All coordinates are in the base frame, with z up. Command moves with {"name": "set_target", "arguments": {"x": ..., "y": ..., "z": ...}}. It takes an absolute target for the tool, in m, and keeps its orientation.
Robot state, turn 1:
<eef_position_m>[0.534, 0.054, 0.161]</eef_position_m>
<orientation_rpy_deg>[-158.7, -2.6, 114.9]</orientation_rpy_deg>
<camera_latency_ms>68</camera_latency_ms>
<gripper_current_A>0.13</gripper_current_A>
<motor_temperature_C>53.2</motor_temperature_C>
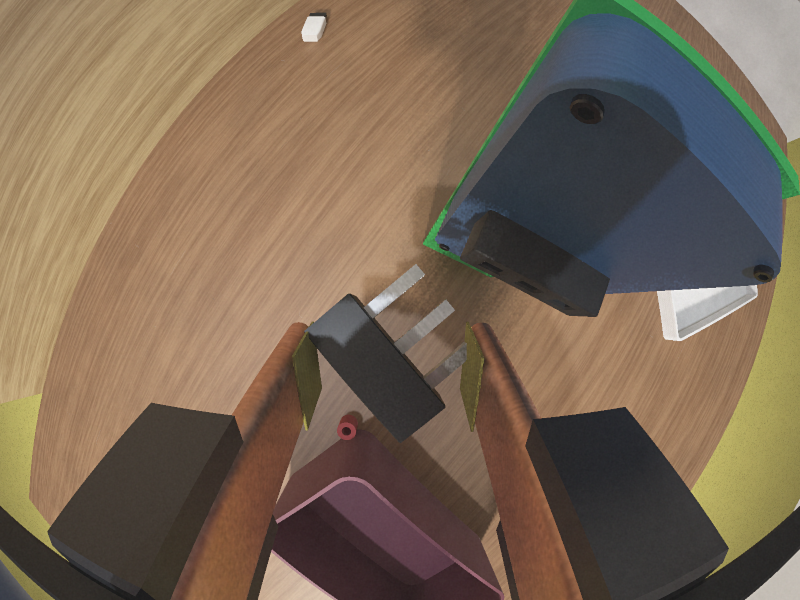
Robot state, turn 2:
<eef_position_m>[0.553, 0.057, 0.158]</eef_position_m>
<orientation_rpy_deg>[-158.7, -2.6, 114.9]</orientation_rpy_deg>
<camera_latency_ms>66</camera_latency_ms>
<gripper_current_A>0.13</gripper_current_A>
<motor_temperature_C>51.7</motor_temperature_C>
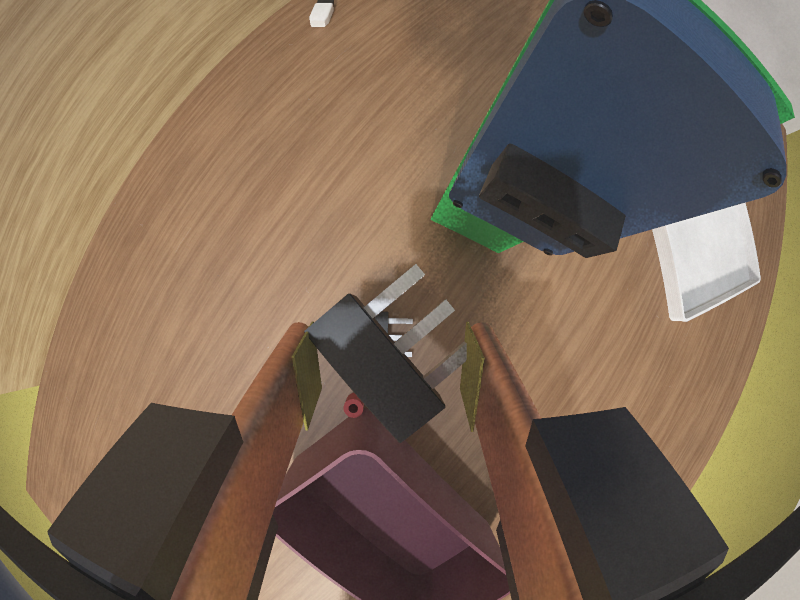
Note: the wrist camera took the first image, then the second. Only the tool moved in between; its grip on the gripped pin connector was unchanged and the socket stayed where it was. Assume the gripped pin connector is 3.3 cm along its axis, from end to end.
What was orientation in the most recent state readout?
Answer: [-158.7, -2.6, 114.9]

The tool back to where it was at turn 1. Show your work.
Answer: Now at [0.553, 0.057, 0.158]
Move by [-0.019, -0.003, 0.003]
x: 0.553 - 0.019 = 0.534
y: 0.057 - 0.003 = 0.054
z: 0.158 + 0.003 = 0.161
=> {"name": "set_target", "arguments": {"x": 0.534, "y": 0.054, "z": 0.161}}

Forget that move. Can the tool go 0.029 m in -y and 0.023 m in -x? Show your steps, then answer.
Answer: Now at [0.553, 0.057, 0.158]
Move by [-0.023, -0.029, 0.000]
x: 0.553 - 0.023 = 0.530
y: 0.057 - 0.029 = 0.028
z: 0.158 + 0.000 = 0.158
=> {"name": "set_target", "arguments": {"x": 0.530, "y": 0.028, "z": 0.158}}
